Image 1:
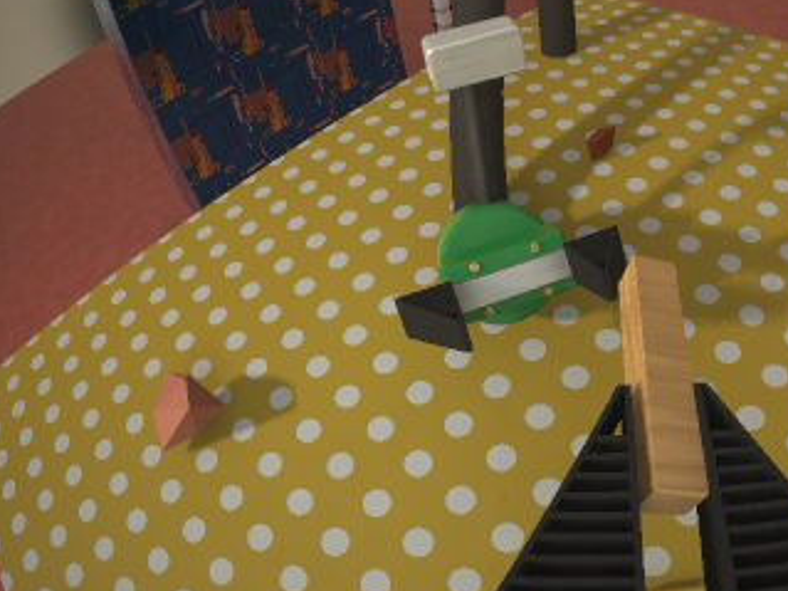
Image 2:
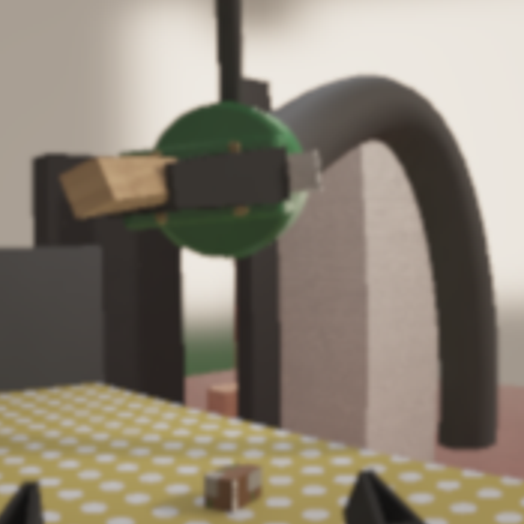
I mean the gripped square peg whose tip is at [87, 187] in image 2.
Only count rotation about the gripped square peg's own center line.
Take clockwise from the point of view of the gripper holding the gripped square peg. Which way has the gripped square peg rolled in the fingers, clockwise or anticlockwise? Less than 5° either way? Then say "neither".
Clockwise
